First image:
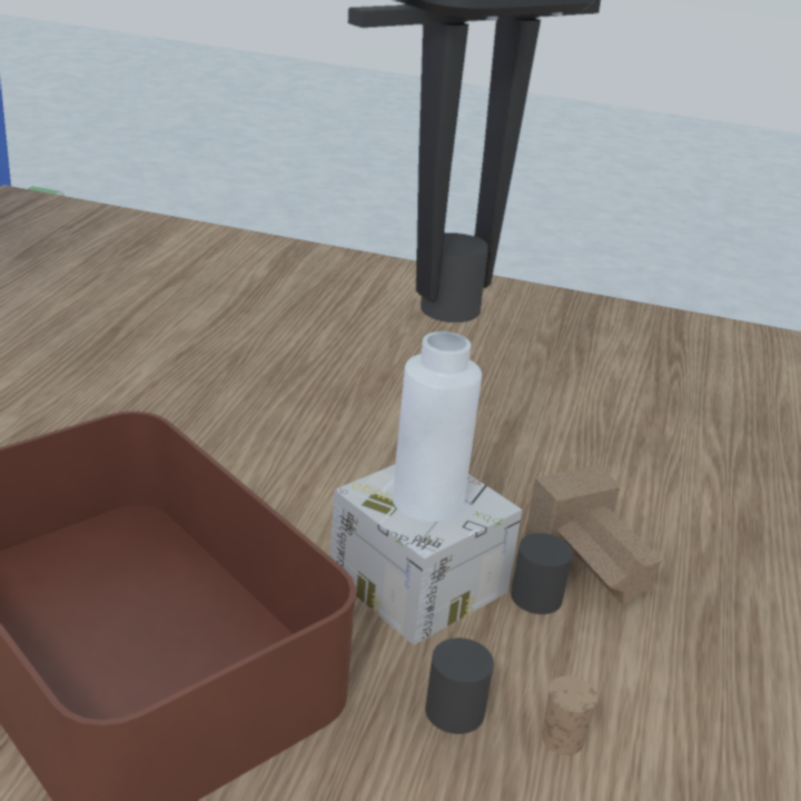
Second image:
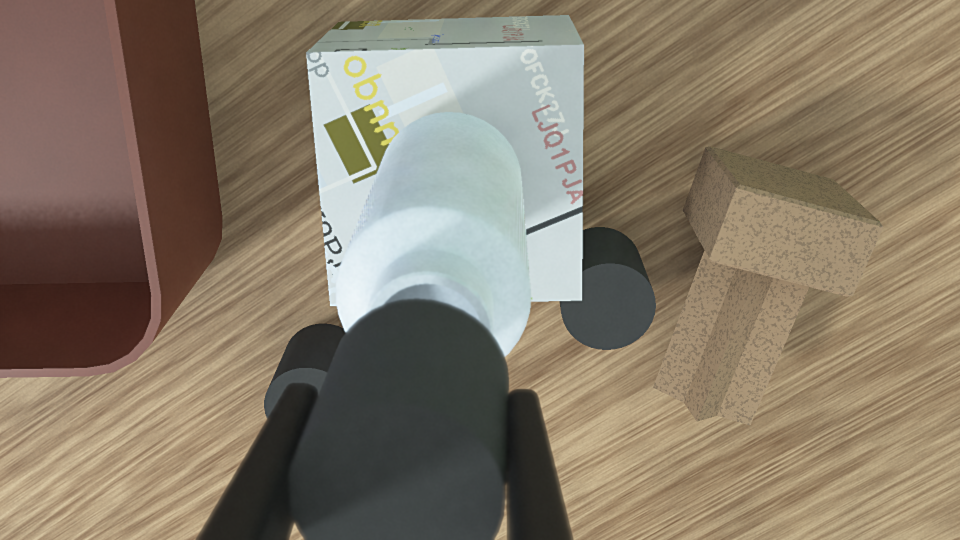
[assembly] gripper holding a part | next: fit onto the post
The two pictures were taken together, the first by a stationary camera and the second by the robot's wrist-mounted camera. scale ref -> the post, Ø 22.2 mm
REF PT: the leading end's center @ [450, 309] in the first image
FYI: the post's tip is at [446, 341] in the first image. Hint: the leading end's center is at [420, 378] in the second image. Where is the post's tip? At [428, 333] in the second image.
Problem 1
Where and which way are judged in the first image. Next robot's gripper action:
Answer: It's lined up and straight, so slide it straight on.
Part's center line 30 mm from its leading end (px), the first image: [456, 247]
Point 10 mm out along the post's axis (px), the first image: [449, 322]
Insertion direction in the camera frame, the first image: [-0.08, 0.87, 0.49]
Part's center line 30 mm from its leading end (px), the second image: [397, 491]
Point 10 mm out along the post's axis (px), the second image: [424, 359]
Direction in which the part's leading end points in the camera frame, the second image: [0.04, -0.37, 0.93]
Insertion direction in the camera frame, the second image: [0.01, -0.37, 0.93]
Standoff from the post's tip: 16 mm
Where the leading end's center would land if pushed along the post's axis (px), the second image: [427, 333]
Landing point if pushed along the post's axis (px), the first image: [446, 342]
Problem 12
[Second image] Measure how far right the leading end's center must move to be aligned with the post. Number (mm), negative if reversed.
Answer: 0
